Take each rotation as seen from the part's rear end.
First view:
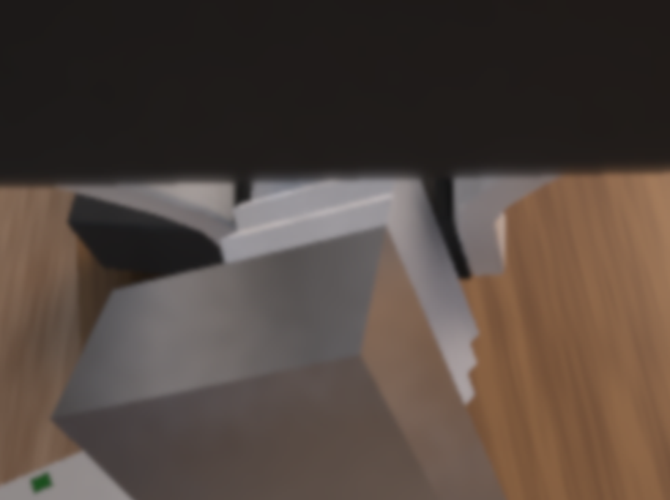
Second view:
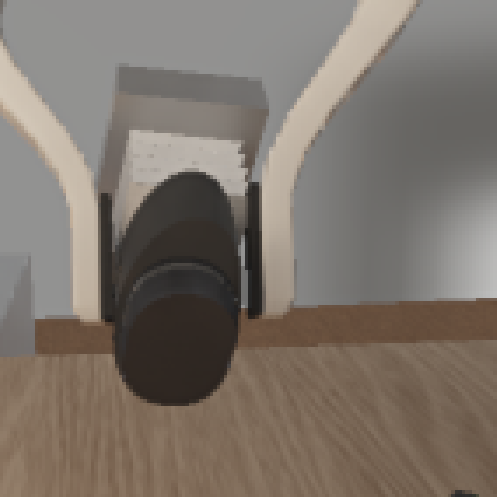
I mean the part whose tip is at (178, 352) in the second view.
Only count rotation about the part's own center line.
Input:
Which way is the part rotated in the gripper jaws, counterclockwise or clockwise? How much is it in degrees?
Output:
counterclockwise, 13°
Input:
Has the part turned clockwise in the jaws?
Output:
no
